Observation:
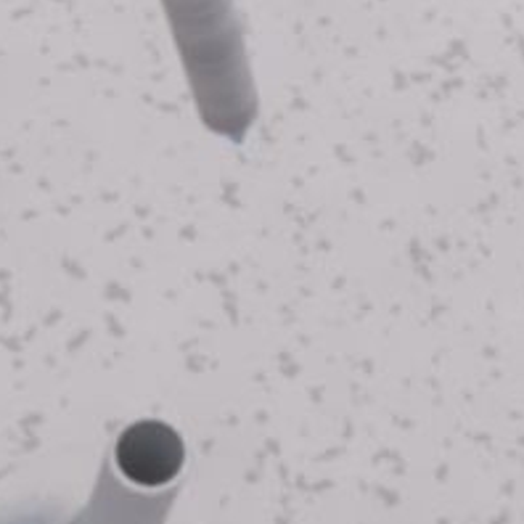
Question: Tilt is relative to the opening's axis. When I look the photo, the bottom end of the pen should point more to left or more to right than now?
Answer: left

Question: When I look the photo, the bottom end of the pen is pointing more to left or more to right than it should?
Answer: right

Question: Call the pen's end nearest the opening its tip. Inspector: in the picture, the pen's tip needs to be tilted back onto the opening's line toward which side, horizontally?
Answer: Left

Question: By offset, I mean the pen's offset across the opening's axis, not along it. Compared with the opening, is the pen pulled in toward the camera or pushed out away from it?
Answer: Pushed out

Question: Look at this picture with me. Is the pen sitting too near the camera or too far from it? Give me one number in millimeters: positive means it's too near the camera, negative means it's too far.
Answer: -5.2 mm

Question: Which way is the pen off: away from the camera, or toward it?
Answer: away

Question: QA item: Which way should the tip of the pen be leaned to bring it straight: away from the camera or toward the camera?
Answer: The tip should be leaned 16° toward the camera.

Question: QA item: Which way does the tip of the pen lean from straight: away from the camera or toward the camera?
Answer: The tip leans 16° away from the camera.

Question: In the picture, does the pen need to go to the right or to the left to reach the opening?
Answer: It needs to go to the right.

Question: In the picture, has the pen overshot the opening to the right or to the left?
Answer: It has overshot to the left.

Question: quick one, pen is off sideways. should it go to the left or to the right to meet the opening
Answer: to the right
